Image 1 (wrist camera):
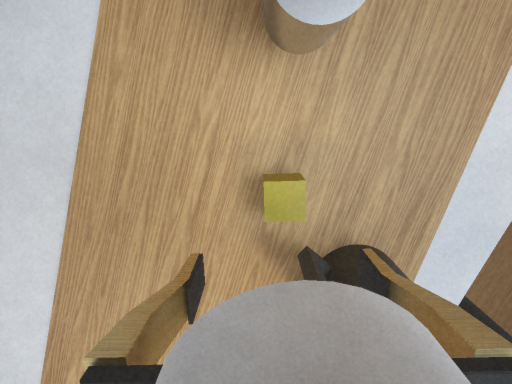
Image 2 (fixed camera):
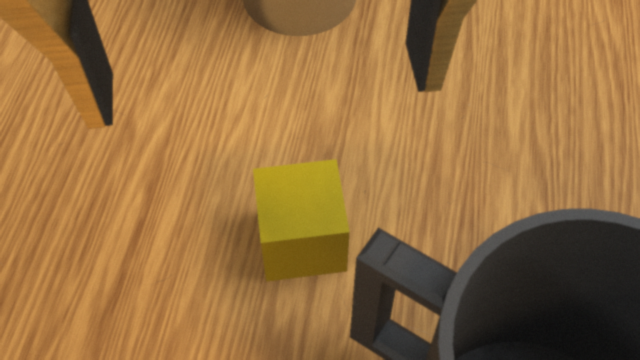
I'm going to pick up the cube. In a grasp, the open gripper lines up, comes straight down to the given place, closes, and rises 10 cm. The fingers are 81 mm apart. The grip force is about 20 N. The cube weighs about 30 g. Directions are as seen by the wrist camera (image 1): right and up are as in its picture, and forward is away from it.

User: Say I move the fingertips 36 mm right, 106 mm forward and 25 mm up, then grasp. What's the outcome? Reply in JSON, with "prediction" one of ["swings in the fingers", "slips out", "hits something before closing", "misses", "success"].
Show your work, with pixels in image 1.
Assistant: Open fingertips: (266, 209) and (360, 207)
Their height above the table: 7 mm
Way in: a finger hits the cube at (267, 221).
Answer: {"prediction": "hits something before closing"}

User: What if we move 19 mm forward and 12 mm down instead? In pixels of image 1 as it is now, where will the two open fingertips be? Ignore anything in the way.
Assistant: (209, 281) and (347, 278)

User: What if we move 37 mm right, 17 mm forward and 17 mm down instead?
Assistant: (273, 291) and (412, 287)
